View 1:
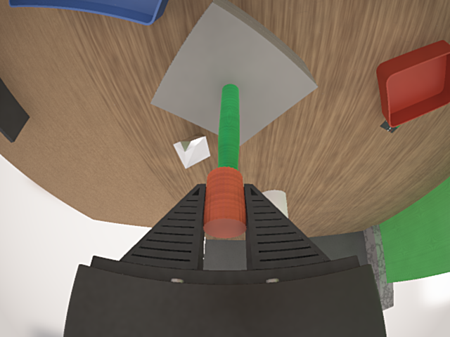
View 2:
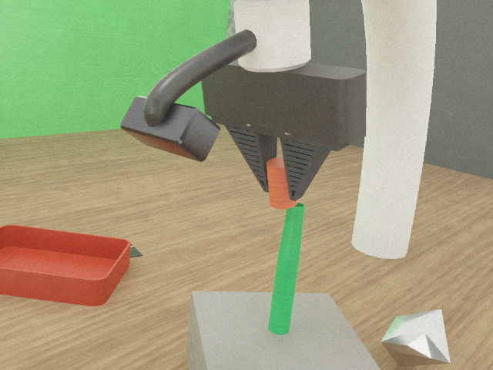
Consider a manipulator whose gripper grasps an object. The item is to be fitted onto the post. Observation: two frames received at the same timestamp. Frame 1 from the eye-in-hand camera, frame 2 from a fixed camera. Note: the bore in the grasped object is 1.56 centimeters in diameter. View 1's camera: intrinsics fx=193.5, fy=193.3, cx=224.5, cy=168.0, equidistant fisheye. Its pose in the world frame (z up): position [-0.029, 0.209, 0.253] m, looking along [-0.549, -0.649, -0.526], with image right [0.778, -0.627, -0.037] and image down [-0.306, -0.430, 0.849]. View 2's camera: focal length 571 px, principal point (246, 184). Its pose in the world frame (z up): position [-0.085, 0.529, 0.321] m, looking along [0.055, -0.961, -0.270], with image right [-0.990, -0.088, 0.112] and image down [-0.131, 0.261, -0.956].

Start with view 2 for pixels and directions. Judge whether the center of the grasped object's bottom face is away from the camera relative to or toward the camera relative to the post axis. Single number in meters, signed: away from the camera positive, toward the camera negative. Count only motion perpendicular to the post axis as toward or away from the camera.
-0.0145

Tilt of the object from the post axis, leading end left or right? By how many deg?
Right, 10°

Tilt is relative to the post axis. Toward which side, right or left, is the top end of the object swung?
left

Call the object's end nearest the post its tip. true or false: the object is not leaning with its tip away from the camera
false

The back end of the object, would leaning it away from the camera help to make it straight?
Yes
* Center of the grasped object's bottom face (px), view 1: (224, 179)
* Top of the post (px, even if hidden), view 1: (227, 186)
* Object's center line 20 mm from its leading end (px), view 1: (224, 208)
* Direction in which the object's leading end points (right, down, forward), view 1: [0.00, -0.70, 0.71]
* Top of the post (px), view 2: (296, 204)
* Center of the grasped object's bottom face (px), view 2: (283, 202)
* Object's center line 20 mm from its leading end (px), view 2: (282, 177)
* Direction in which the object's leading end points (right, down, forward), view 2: [0.08, 0.91, 0.41]
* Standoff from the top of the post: 0.0043 m
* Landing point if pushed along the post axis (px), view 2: (282, 208)
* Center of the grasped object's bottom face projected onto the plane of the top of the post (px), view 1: (225, 172)
